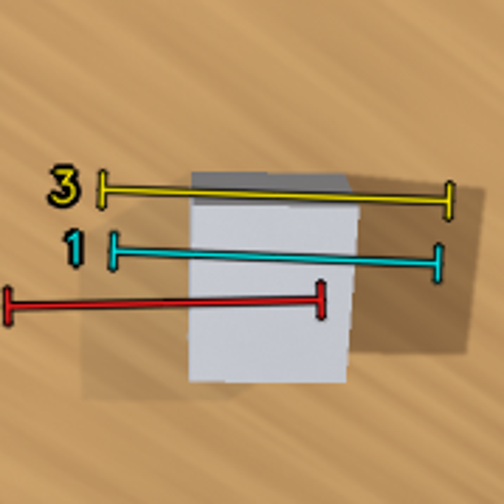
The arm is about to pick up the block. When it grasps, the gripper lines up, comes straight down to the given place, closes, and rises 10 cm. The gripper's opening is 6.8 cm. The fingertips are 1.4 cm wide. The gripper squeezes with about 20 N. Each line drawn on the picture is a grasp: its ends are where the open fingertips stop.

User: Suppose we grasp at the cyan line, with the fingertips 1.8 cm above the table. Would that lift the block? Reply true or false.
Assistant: true
